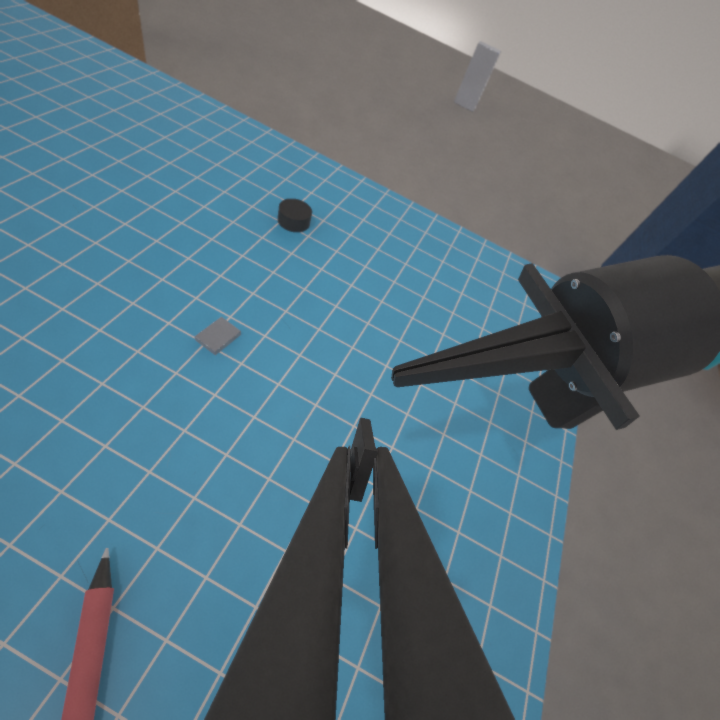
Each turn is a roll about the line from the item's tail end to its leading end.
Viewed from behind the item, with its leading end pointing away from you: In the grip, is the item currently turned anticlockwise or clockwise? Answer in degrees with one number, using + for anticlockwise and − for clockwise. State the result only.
-15
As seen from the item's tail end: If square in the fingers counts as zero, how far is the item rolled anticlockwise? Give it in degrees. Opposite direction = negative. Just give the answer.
-15
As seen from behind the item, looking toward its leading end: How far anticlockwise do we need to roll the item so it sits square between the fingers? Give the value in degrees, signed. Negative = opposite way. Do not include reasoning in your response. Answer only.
15
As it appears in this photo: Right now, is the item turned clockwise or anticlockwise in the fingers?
Clockwise
